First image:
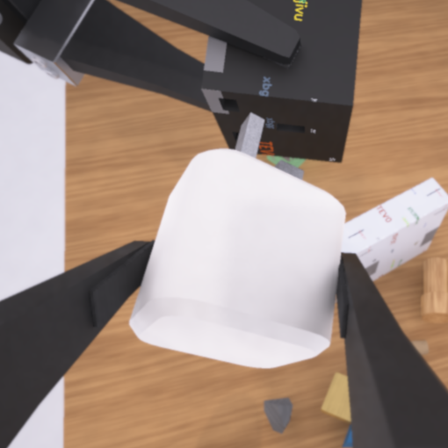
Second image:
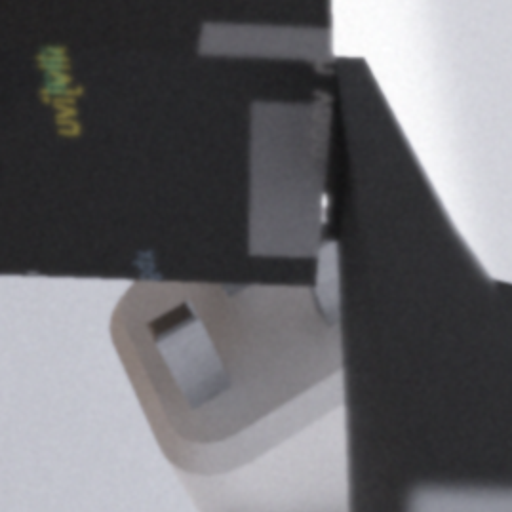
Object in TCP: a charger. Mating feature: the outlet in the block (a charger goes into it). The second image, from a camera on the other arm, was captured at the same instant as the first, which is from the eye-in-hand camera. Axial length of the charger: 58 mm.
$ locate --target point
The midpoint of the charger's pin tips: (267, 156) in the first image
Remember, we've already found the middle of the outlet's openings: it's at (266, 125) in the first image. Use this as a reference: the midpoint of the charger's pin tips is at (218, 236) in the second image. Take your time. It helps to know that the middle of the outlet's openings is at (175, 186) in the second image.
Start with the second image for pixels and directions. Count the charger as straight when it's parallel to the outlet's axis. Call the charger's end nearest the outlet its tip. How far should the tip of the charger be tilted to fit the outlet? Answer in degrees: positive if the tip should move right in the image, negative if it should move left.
+16°
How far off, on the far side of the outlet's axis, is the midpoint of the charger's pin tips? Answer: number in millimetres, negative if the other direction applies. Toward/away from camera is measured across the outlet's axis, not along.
1.4
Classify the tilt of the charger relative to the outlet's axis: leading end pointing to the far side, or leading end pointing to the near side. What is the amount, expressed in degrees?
Far side, 5°
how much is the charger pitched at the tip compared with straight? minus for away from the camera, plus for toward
-5°
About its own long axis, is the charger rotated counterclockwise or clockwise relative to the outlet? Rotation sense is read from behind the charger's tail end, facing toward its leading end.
Clockwise
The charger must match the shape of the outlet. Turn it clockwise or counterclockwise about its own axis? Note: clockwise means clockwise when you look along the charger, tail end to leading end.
Counterclockwise
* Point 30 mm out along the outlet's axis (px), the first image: (255, 219)
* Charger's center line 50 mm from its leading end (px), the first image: (232, 316)
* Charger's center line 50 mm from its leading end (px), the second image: (305, 435)
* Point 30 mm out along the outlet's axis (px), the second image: (183, 325)
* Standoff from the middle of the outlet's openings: 12.0 mm
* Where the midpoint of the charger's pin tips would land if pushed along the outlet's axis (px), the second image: (217, 176)
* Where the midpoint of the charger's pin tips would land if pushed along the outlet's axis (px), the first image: (271, 118)
